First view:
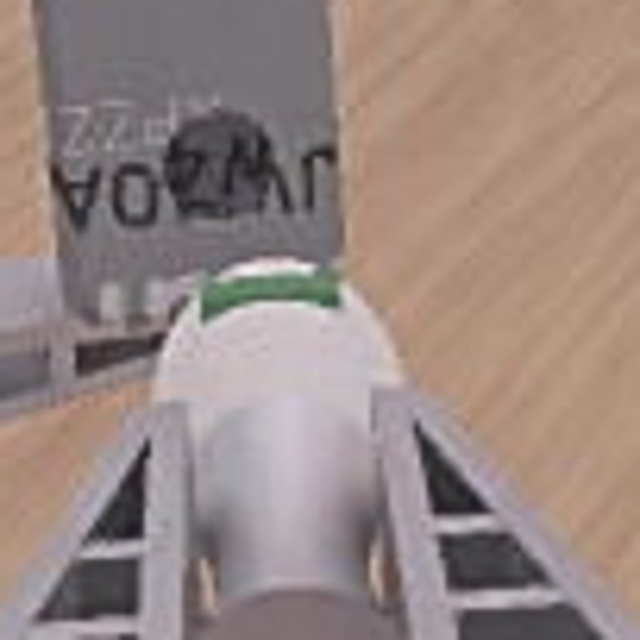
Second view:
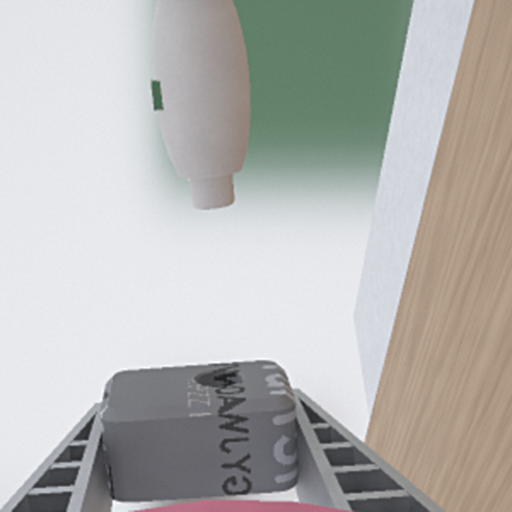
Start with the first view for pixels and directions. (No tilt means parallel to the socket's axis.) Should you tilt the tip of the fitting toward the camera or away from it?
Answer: toward
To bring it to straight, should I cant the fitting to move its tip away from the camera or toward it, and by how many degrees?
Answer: Tip toward the camera, 3°
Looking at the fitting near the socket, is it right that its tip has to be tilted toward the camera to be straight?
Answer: Yes
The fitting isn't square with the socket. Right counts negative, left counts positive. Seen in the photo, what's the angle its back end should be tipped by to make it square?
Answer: -3°
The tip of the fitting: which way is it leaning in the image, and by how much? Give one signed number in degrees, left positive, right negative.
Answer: -3°
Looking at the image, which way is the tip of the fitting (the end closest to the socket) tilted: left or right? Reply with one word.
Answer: right
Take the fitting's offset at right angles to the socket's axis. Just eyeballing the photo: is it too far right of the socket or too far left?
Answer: It's too far right.
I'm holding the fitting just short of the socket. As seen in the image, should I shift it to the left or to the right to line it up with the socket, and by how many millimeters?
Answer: To the left, 1.2 mm
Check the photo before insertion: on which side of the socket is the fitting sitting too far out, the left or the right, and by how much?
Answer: The right, 1.2 mm
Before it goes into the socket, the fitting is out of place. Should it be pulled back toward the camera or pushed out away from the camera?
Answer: Pulled back
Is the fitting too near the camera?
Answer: No
